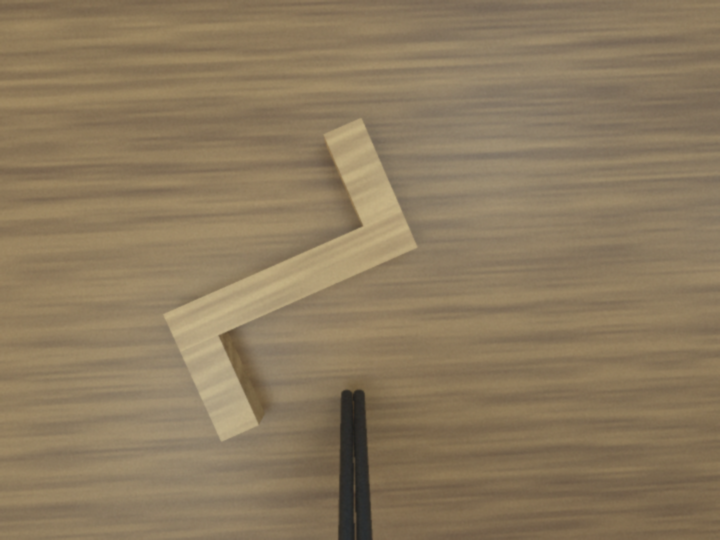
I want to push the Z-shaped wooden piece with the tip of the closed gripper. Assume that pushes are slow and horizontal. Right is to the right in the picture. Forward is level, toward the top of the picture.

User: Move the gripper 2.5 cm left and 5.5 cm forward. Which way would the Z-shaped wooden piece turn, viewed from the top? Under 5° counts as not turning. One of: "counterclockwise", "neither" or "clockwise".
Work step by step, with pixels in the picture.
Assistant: The push goes from (353, 409) to (283, 257).
In the picture, it goes mostly up.
The center of mass is at (292, 279).
The push's line passes through the center of mass.
Pushing up, through the center of mass, slides it with almost no turn.
Answer: neither
